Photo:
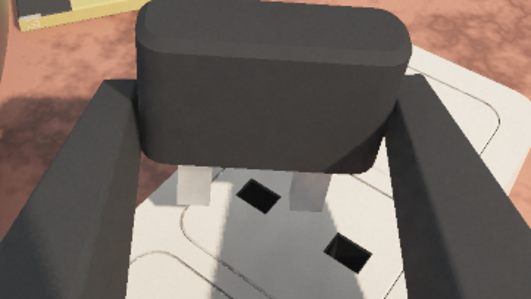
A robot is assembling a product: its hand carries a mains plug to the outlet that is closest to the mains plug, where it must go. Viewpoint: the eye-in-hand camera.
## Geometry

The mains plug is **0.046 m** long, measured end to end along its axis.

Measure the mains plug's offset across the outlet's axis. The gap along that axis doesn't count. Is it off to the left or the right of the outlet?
left
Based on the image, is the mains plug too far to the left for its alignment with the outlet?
Yes
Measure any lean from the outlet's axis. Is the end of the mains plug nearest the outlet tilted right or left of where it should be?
left
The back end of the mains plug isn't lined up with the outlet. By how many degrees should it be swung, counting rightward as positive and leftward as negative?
-4°
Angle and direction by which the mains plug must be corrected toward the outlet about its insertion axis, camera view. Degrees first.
37° clockwise
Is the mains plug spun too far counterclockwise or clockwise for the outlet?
Counterclockwise
